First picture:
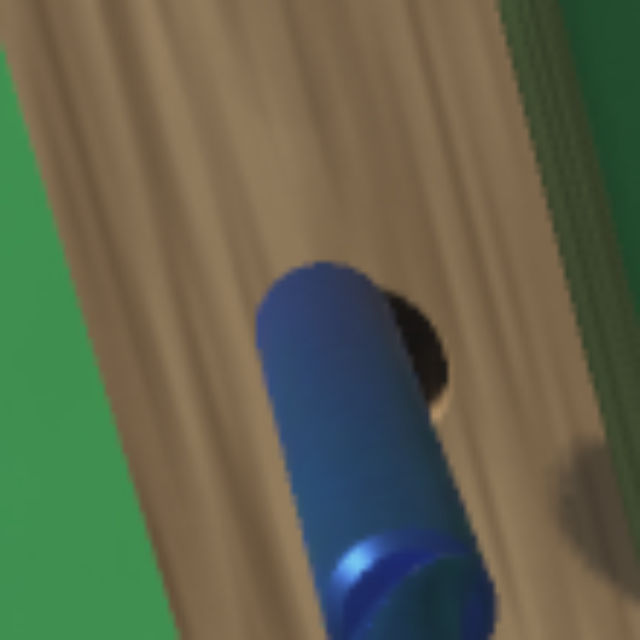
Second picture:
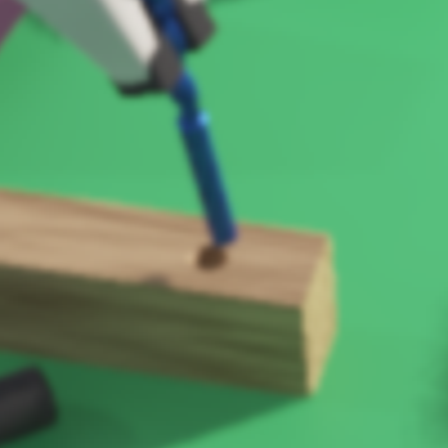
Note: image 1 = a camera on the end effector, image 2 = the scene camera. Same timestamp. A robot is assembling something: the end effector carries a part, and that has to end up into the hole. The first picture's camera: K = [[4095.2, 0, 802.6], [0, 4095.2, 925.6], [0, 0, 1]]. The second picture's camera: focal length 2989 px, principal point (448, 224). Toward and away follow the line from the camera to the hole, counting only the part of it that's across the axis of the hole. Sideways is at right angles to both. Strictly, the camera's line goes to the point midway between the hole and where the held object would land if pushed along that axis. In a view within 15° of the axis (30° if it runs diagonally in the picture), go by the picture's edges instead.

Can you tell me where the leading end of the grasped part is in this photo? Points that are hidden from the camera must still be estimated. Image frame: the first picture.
(323, 327)
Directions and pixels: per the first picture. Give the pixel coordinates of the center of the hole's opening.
(363, 371)
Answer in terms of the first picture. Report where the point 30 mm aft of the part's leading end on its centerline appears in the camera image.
(399, 574)
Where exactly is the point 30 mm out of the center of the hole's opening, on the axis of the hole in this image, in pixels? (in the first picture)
(268, 615)
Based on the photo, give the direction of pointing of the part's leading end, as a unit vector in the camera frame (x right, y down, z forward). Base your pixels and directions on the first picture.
[-0.18, -0.38, 0.91]
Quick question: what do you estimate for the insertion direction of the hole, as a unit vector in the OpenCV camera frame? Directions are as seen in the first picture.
[0.00, -0.38, 0.92]
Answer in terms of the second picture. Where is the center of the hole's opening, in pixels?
(209, 257)
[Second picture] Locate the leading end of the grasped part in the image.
(224, 237)
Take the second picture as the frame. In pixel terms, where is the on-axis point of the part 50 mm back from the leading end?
(172, 56)
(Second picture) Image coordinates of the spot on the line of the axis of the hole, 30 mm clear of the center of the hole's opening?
(195, 132)
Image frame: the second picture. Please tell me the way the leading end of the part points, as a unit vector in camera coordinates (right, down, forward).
[0.11, 0.59, 0.80]
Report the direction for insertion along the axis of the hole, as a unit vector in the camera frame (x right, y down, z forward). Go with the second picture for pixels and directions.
[0.03, 0.72, 0.69]
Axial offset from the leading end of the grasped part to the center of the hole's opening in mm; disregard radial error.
5.5 mm
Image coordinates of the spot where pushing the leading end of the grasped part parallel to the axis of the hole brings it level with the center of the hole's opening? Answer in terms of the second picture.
(227, 259)
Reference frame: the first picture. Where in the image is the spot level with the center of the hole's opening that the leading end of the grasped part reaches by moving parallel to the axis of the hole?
(339, 291)
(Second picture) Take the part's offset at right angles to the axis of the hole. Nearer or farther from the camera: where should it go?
farther
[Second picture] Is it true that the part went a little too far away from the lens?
No
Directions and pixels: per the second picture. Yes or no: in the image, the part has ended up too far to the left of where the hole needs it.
No
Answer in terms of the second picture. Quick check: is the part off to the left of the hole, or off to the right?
It's off to the right.
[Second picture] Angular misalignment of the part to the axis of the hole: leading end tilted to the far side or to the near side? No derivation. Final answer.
far side
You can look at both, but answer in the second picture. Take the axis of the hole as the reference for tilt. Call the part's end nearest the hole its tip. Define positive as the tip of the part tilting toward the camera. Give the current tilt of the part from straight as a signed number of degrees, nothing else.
-8.6
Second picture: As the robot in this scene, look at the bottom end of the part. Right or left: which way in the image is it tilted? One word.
right
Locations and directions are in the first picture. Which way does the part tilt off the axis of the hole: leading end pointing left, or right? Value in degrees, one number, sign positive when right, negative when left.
-9.7
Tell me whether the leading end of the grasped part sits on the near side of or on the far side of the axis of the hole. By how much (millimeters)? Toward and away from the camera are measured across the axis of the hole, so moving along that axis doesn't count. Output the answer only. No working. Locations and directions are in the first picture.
near side, 2.5 mm
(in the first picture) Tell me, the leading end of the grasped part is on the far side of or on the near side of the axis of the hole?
near side
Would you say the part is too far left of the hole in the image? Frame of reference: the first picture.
Yes
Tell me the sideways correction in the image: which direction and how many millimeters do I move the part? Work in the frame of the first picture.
Right, 2.0 mm
